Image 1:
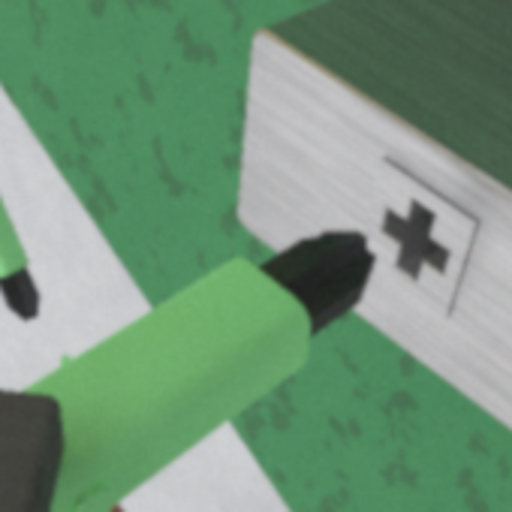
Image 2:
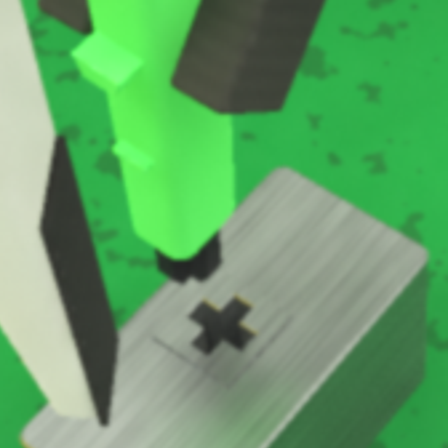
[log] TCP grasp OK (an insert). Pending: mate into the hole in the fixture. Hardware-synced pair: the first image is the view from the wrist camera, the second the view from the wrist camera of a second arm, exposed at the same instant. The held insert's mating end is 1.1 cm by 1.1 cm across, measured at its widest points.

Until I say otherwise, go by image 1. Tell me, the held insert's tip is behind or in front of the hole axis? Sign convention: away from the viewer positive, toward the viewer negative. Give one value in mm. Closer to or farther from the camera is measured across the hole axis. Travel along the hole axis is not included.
-3.7

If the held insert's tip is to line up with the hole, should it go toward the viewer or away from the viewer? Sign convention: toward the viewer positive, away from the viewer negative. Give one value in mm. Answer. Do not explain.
-3.7

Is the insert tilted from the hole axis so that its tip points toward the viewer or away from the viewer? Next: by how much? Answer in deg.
Toward, 5 deg

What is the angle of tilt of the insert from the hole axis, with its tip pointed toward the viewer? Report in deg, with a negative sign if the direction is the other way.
5

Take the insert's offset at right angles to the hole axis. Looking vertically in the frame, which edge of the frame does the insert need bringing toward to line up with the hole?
The bottom edge

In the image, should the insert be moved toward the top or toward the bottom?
Bottom

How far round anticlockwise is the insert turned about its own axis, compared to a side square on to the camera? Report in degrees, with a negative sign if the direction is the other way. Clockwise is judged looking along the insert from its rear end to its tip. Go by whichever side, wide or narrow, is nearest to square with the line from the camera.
34
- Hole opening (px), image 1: (414, 241)
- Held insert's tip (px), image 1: (361, 249)
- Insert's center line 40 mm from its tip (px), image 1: (126, 409)
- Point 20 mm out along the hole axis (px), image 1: (316, 302)
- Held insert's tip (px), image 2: (190, 271)
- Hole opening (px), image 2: (221, 324)
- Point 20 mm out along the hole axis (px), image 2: (207, 256)
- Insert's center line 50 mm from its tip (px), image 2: (168, 80)
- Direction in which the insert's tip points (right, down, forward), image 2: [-0.06, 0.48, 0.88]
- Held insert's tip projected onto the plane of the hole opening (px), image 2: (199, 311)
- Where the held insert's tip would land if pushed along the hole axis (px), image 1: (420, 213)

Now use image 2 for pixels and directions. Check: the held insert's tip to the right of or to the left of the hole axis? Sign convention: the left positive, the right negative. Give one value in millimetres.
3.1

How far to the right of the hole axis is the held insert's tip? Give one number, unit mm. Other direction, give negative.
-3.1
